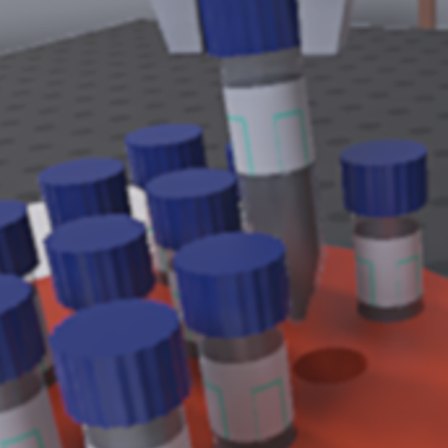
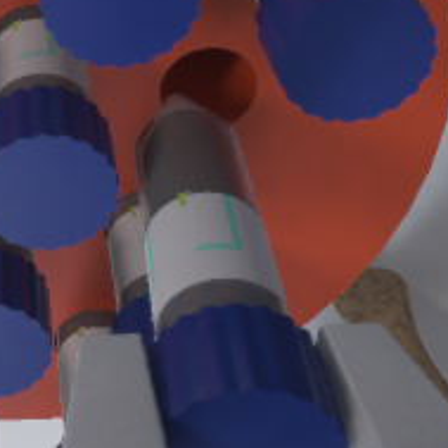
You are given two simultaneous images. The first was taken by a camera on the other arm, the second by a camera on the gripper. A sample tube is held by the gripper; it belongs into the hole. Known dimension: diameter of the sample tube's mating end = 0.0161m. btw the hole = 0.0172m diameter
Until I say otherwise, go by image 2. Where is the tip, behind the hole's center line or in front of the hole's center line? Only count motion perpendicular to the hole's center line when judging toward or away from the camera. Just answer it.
In front
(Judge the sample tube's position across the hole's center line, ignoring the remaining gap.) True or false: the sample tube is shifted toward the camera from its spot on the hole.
True
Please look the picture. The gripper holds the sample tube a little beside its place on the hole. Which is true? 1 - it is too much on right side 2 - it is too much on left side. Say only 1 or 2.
2
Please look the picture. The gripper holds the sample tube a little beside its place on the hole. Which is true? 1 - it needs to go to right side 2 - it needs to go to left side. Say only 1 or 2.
1
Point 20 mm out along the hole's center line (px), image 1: x=323, y=282
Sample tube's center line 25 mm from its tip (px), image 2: x=195, y=195
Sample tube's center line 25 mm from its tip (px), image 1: x=282, y=212
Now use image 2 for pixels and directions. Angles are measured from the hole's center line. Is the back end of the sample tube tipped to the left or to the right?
left
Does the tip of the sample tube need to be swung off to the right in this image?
No.
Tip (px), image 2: x=176, y=104
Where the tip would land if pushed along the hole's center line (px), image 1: x=302, y=357
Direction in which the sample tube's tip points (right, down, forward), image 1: [0.12, 0.89, 0.44]
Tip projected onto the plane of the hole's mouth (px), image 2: x=168, y=75
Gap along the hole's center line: 9 mm
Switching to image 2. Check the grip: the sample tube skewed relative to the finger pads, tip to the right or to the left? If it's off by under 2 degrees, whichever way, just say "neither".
Right
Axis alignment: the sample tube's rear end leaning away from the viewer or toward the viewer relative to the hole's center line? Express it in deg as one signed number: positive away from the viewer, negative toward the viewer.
-4
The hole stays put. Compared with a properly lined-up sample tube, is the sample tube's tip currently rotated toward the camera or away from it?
The tip is rotated 4° away from the camera.
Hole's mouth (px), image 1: x=330, y=365
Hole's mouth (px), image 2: x=208, y=89
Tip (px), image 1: x=298, y=321
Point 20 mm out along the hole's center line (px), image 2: x=232, y=159
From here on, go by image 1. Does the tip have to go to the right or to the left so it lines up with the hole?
Right
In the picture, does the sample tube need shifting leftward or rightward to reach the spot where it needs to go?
It needs shifting rightward.
